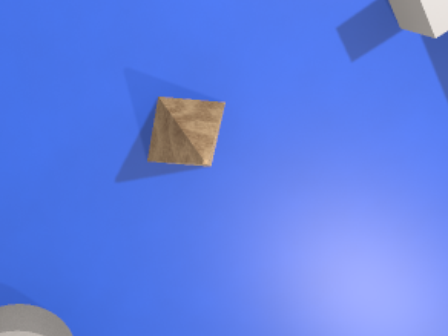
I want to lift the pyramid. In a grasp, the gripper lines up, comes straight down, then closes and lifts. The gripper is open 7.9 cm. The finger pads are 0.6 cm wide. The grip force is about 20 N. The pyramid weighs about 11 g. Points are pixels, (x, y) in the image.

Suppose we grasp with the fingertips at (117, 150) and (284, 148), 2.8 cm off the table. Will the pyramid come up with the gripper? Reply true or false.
true
